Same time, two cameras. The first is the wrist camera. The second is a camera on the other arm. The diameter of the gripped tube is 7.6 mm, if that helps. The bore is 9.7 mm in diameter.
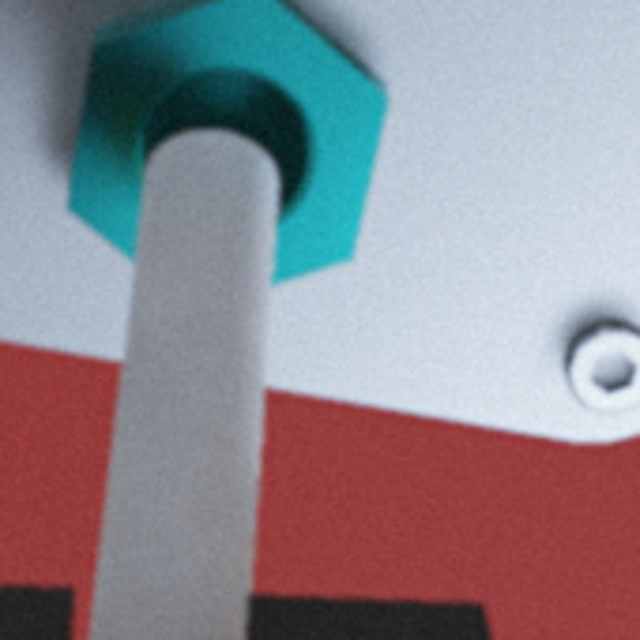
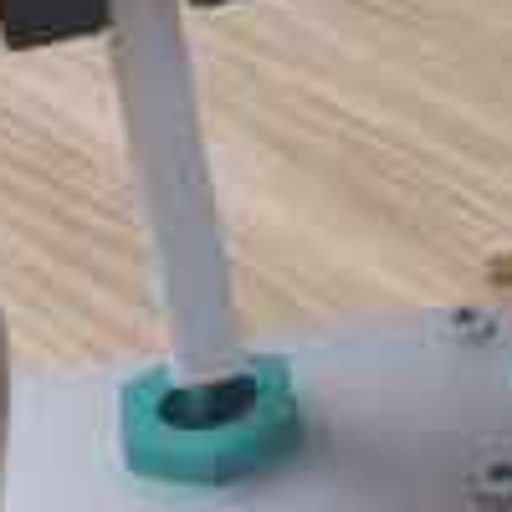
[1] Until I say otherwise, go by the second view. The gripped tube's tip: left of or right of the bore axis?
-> right

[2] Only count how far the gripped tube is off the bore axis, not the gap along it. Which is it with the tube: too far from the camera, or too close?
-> Too far from the camera, 1.2 mm.

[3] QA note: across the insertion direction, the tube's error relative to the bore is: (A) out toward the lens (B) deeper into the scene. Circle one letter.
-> B

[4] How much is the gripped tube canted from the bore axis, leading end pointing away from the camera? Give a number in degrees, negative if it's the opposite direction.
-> -24.1

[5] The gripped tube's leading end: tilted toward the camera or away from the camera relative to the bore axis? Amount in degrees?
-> toward, 24.1°
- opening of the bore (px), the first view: [226, 154]
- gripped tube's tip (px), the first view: [211, 181]
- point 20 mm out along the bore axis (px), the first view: [228, 272]
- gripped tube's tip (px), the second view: [209, 376]
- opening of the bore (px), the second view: [206, 398]
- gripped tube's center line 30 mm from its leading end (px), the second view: [153, 78]
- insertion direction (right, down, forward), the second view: [0.16, 0.90, 0.41]
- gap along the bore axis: 1.7 mm
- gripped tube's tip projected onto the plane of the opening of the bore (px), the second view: [212, 390]
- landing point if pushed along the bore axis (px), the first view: [211, 172]

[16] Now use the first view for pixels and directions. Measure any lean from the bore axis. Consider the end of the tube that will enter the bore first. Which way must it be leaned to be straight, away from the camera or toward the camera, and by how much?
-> Away from the camera, 23.8°
